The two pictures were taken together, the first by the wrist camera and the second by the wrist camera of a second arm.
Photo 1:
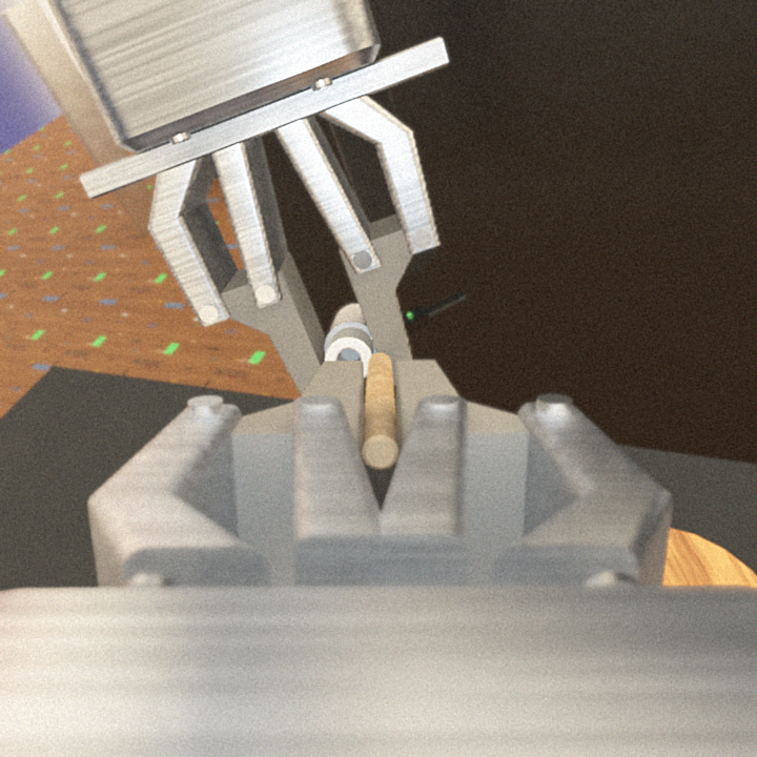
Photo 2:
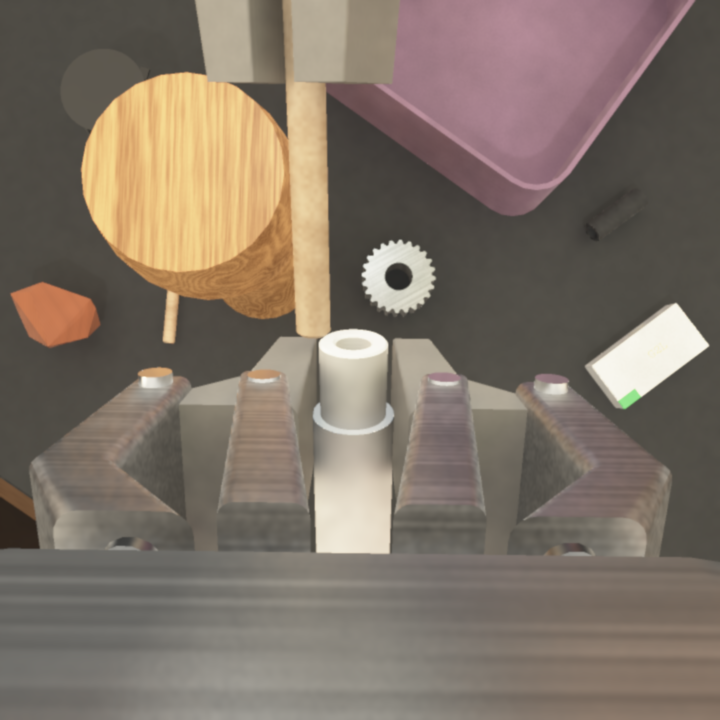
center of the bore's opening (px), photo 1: (348, 361)
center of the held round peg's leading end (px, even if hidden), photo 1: (379, 363)
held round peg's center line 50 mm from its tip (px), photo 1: (380, 433)
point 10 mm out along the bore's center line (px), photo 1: (346, 370)
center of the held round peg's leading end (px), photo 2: (313, 333)
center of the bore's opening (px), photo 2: (353, 341)
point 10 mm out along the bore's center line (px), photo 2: (353, 288)
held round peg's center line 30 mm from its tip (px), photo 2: (308, 162)
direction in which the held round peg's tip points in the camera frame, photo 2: [0.00, 0.92, 0.40]
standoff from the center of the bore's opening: 0.2 mm
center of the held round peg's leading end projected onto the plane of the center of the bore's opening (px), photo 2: (313, 334)
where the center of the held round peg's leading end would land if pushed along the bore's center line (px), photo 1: (379, 363)
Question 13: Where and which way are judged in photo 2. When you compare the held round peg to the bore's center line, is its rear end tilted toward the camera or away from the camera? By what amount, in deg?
away, 1°
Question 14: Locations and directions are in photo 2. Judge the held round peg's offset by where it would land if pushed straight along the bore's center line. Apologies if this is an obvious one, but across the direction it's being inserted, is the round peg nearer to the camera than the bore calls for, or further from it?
further
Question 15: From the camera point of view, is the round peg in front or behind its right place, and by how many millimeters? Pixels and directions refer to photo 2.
Behind, 3.5 mm
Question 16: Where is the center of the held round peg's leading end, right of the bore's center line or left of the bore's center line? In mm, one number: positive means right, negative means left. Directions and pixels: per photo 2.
-7.2
